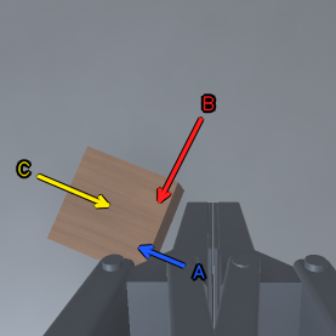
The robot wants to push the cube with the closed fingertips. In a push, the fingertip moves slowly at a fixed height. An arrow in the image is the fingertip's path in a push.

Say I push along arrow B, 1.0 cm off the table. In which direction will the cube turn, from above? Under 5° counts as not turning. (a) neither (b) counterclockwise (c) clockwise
c
